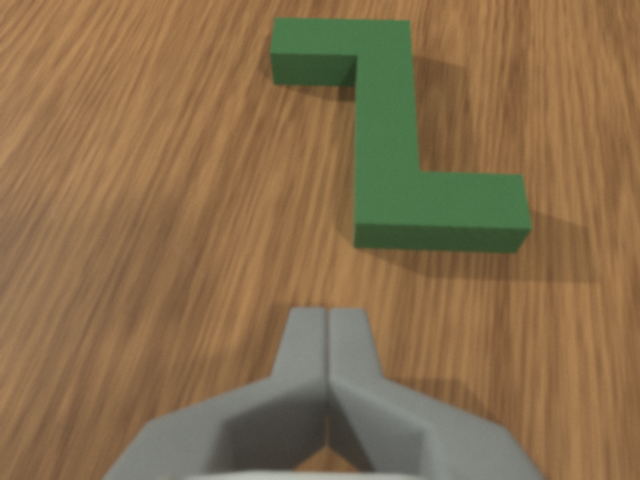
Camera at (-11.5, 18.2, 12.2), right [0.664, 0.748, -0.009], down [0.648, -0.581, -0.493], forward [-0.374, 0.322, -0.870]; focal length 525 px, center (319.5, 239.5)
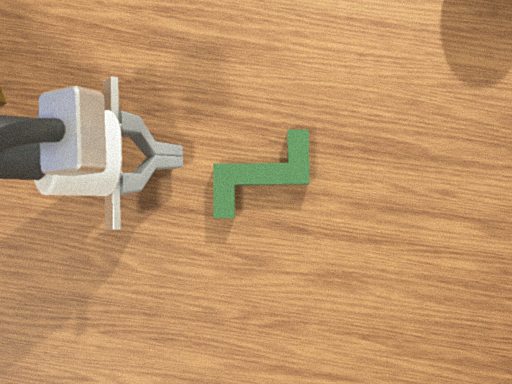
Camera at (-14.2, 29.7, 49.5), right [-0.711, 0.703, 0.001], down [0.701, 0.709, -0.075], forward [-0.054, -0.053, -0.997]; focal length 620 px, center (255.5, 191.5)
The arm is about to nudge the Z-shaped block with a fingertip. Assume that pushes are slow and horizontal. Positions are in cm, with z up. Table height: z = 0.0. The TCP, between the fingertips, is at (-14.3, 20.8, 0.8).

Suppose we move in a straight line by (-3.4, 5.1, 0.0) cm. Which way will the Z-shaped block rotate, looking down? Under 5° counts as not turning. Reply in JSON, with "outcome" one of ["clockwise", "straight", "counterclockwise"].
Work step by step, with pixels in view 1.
The push goes from (328, 341) to (382, 138).
In view 1, it goes mostly up.
The center of mass is at (384, 124). Projected to the push's height, it's at (384, 119).
The push's line passes through the center of mass.
Pushing up, through the center of mass, slides it with almost no turn.
Answer: {"outcome": "straight"}
